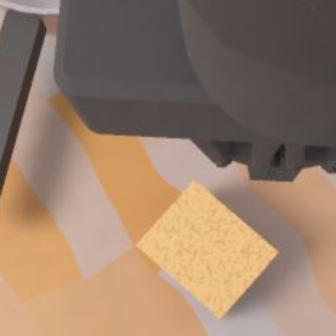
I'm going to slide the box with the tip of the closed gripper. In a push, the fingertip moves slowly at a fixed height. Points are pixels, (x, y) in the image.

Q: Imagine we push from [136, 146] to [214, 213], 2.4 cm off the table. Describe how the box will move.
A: It slides, and turns clockwise by about 30° (seen from above).
